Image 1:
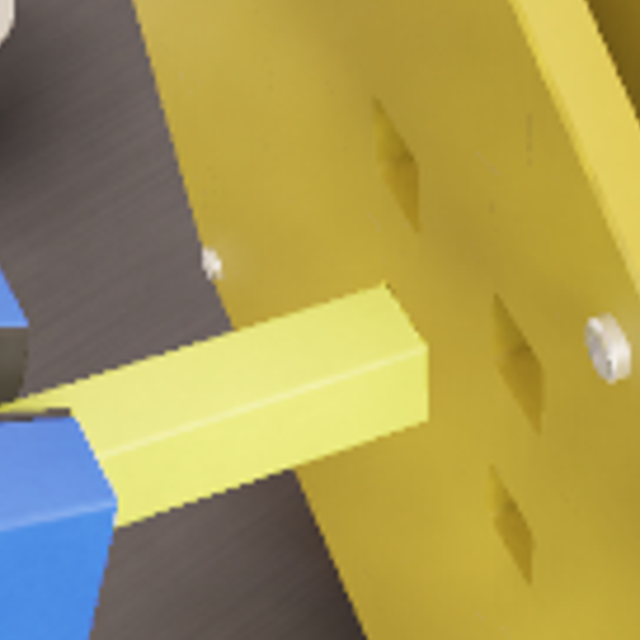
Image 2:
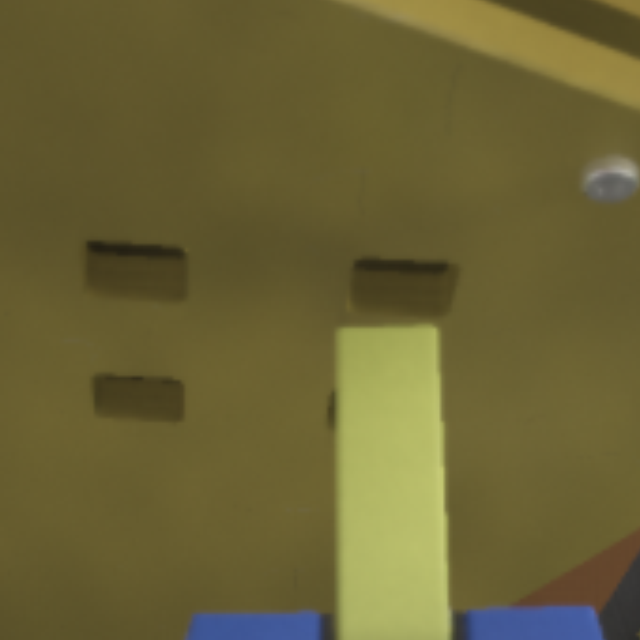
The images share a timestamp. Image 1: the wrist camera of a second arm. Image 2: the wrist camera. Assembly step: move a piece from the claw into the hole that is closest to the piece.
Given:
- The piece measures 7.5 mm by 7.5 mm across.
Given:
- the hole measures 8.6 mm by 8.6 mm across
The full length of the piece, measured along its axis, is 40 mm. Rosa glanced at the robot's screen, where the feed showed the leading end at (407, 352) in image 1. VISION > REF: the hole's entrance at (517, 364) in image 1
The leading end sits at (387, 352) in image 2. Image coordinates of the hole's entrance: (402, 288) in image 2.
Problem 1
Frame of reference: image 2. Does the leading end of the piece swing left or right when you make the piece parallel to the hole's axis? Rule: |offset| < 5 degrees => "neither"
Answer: neither
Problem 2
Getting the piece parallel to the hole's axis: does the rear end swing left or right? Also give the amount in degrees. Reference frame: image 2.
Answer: left, 1 degree
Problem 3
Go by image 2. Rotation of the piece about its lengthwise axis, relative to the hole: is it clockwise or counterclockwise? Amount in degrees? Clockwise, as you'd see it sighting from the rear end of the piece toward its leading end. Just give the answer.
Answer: counterclockwise, 7 degrees
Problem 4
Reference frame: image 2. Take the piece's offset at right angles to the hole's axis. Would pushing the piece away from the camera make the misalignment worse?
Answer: No
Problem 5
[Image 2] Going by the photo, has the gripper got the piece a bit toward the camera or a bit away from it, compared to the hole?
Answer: A bit toward the camera, 4 mm.
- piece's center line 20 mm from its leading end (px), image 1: (148, 437)
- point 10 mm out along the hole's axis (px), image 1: (397, 410)
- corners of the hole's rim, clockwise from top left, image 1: (493, 286), (545, 370), (540, 440), (491, 359)
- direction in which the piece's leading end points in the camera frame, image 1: [0.89, -0.35, 0.30]
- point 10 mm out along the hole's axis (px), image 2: (403, 397)
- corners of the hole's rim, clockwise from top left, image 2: (354, 257), (462, 263), (447, 318), (344, 313)
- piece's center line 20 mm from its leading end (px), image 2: (392, 591)
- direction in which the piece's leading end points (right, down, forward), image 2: [-0.01, -0.76, 0.65]
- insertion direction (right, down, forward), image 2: [0.00, -0.80, 0.60]
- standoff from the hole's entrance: 8 mm
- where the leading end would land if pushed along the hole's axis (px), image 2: (387, 261)
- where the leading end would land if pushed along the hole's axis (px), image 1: (508, 314)
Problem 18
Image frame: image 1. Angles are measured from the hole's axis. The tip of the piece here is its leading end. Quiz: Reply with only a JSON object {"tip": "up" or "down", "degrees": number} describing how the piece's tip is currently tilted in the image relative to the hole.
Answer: {"tip": "down", "degrees": 2}
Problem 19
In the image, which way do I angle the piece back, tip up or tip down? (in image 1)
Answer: Tip up
